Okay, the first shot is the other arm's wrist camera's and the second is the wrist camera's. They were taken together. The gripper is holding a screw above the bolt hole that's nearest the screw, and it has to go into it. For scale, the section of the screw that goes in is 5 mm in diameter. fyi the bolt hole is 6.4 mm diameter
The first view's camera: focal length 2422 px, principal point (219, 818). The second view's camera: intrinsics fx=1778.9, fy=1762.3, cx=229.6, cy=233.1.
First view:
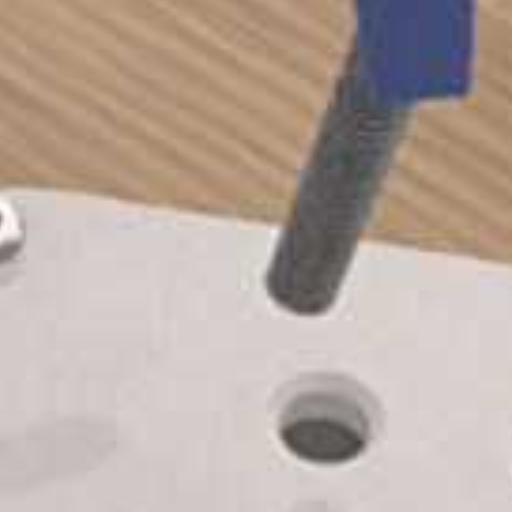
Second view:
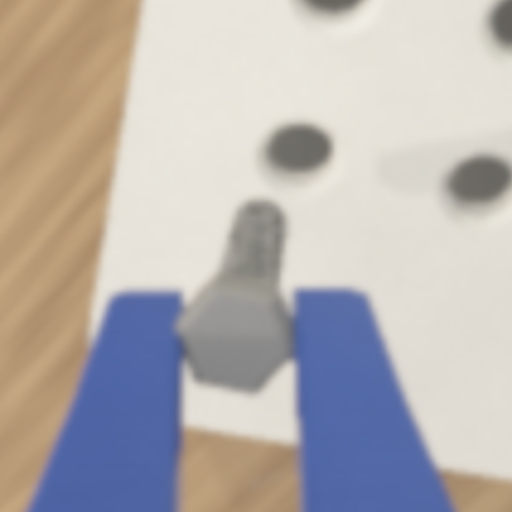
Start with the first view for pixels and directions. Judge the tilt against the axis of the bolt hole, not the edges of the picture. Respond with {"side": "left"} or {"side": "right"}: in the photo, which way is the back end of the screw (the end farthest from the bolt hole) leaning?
{"side": "right"}
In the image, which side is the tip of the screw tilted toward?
Left
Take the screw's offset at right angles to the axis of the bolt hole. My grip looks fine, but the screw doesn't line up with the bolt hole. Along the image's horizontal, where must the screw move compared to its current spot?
To the right of it.
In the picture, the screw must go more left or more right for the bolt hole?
More right
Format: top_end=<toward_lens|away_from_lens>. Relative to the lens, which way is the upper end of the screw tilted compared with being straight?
top_end=away_from_lens
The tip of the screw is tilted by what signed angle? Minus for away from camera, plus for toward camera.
+4°
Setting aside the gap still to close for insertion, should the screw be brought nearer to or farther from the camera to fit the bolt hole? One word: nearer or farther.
nearer
